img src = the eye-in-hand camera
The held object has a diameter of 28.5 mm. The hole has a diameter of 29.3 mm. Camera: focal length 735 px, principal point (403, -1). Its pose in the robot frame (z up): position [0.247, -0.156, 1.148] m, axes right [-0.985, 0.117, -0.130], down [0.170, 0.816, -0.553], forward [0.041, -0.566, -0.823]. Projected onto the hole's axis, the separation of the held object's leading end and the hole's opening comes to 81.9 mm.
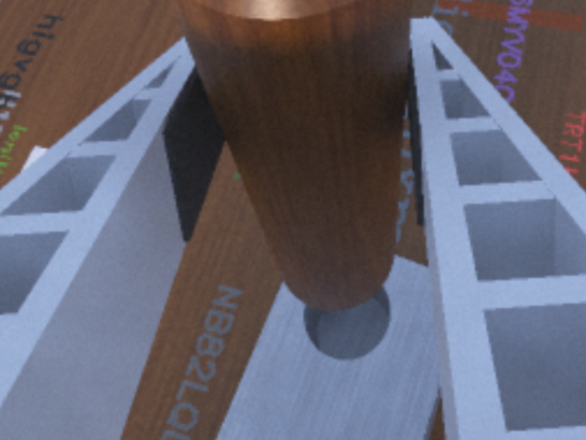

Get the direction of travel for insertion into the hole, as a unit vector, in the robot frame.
[0.14, -0.07, -0.99]
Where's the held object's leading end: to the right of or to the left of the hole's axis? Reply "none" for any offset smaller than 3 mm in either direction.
none
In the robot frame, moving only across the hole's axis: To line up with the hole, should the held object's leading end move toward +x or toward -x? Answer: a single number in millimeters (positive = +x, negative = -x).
+1.8
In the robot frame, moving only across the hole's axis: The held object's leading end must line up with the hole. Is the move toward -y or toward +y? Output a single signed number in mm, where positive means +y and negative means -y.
+2.2
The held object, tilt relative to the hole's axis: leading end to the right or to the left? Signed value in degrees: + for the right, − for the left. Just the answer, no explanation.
-1
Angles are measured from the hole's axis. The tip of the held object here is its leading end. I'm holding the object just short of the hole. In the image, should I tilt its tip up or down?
Up
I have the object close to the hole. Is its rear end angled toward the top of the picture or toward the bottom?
Top
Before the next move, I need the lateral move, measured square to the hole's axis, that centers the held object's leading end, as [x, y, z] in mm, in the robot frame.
[1.8, 2.2, 0.1]
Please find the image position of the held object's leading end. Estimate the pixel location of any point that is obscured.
(336, 250)
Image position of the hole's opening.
(347, 312)
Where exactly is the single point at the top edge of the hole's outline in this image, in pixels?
(348, 266)
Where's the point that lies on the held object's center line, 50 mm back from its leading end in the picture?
(324, 172)
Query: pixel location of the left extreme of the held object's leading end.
(285, 250)
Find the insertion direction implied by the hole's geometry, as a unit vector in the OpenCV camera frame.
[-0.01, 0.51, 0.86]
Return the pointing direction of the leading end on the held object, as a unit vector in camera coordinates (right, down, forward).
[-0.03, 0.57, 0.82]
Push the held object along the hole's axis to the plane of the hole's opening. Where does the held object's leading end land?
(351, 304)
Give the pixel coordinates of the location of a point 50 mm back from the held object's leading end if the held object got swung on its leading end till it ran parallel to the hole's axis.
(318, 191)
